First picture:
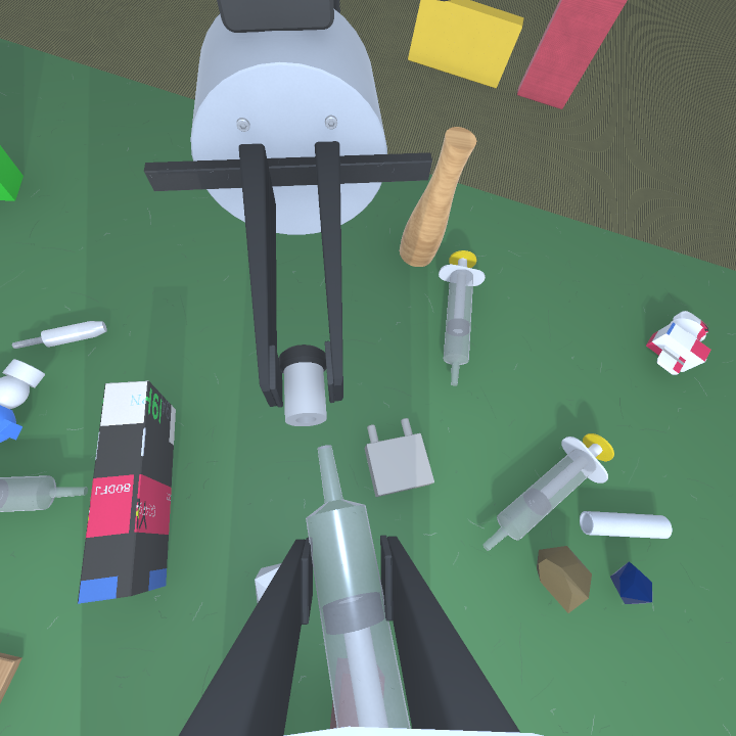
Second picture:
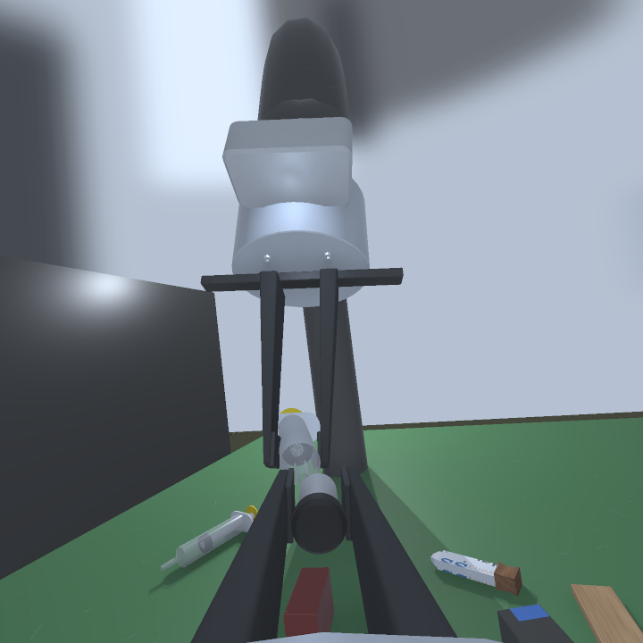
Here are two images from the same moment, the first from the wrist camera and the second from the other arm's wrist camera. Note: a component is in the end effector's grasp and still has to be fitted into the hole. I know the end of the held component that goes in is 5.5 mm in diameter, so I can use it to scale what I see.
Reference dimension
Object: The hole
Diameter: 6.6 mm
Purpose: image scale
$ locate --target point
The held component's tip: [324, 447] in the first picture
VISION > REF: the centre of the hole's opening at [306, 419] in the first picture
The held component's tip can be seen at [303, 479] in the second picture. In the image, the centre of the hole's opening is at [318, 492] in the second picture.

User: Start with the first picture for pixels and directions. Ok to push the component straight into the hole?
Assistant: No. Tilt the component's back end 6° to the left and 3° nearer to the camera, pivoting on its tip. Shift the component 5.3 mm to the left and 1.1 mm further from the camera. Then slide it straight in.
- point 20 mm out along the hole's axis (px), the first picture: [309, 482]
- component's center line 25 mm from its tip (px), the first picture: [339, 531]
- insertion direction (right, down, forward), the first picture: [-0.11, -0.90, 0.43]
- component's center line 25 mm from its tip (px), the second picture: [299, 460]
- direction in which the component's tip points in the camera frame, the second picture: [0.12, -0.09, -0.99]
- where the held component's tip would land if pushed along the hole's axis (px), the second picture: [303, 490]
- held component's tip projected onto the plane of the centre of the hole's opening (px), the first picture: [322, 417]
